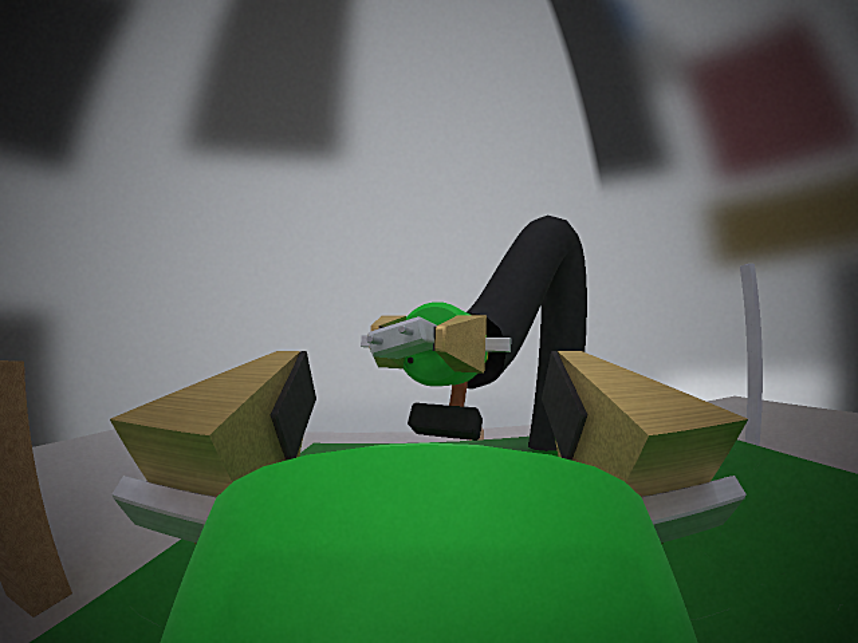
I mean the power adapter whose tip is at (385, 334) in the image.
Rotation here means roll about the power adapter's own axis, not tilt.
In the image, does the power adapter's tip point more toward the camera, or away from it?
Toward

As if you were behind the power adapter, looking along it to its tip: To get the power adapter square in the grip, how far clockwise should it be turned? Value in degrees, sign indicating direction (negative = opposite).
-18
